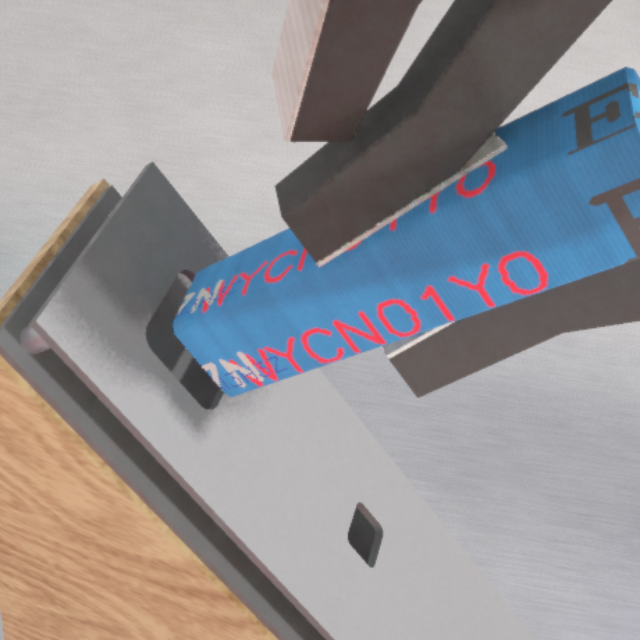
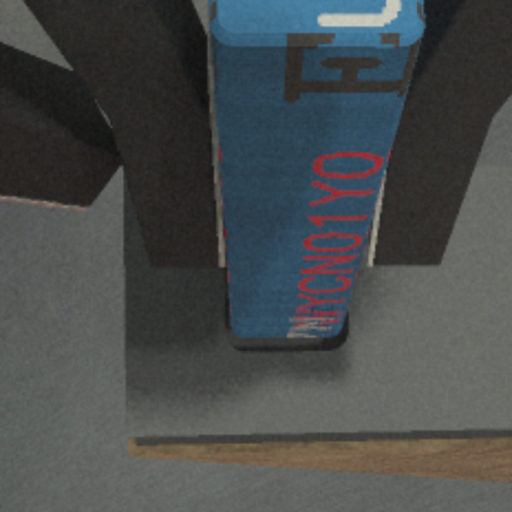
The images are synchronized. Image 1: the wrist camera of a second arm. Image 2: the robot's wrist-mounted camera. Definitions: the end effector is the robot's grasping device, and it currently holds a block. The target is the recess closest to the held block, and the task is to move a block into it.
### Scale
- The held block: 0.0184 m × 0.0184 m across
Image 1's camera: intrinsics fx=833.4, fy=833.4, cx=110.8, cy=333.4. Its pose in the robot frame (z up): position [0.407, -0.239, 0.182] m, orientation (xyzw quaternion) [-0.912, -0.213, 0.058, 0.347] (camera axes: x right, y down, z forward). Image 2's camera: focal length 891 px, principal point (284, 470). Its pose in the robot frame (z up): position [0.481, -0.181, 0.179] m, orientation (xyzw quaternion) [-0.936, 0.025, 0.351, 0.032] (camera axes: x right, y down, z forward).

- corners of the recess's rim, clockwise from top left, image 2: (223, 232), (345, 230), (349, 350), (225, 352)
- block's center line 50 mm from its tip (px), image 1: (483, 223)
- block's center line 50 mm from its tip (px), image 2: (301, 107)
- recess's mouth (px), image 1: (198, 338)
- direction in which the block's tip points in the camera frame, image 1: [-0.70, 0.32, 0.64]
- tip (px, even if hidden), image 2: (285, 286)
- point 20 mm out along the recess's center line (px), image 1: (283, 310)
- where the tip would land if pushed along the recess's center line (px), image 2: (285, 293)
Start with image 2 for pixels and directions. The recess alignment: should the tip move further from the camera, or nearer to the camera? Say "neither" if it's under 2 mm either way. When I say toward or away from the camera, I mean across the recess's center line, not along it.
neither
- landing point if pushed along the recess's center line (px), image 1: (196, 339)
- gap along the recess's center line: 4 mm
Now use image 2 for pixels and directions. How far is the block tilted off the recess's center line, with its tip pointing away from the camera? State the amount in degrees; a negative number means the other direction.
-7
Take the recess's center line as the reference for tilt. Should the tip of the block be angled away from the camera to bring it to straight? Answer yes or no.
yes
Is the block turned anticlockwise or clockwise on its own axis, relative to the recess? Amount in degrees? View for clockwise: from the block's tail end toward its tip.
0°
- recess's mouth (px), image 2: (286, 291)
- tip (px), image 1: (212, 334)
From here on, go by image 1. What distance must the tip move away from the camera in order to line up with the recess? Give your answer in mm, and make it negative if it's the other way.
0
